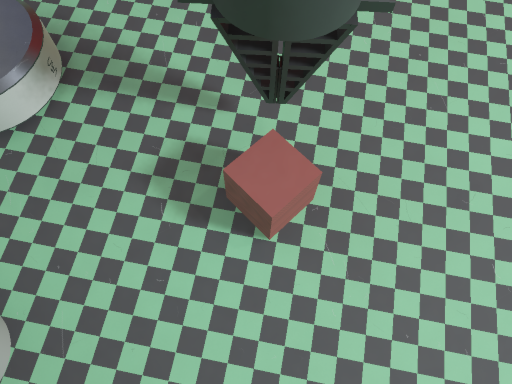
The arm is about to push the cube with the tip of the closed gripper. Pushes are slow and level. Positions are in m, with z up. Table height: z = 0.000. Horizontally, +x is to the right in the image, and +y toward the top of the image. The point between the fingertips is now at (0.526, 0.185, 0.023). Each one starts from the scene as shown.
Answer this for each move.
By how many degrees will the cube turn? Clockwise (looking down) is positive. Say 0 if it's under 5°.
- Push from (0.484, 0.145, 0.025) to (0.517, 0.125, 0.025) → -48
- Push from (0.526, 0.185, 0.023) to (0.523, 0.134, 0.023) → 0
